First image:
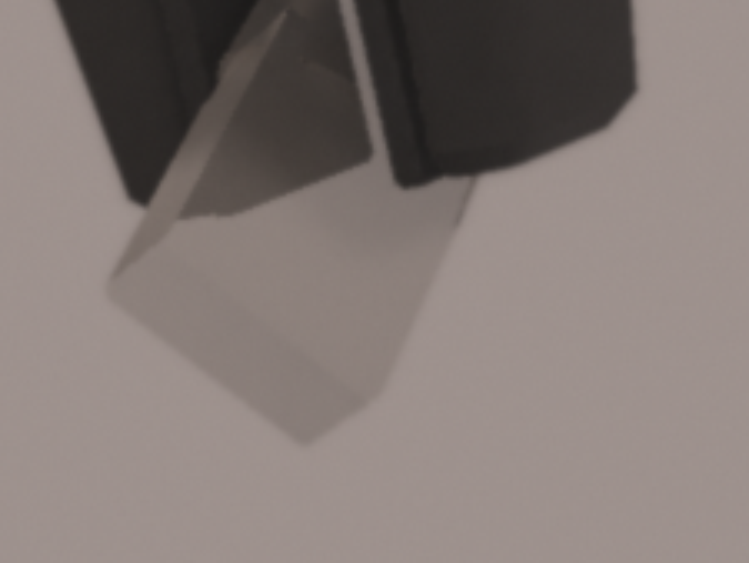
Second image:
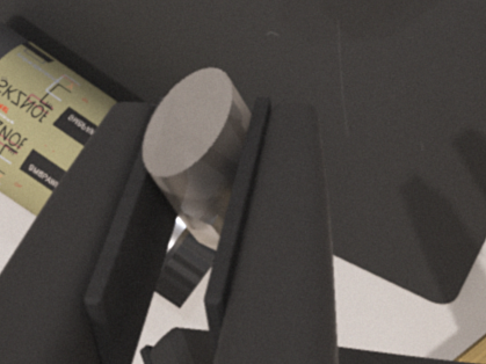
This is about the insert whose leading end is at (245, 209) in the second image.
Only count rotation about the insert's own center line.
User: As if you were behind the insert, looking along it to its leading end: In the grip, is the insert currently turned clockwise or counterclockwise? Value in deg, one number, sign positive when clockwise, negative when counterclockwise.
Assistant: 25.3
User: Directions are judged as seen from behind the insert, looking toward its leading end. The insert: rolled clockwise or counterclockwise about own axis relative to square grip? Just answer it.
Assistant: clockwise
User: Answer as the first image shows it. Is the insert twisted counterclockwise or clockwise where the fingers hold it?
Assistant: counterclockwise
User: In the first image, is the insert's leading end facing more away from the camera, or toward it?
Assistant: toward
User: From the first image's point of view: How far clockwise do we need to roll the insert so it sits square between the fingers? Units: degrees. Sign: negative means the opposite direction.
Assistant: 25.3
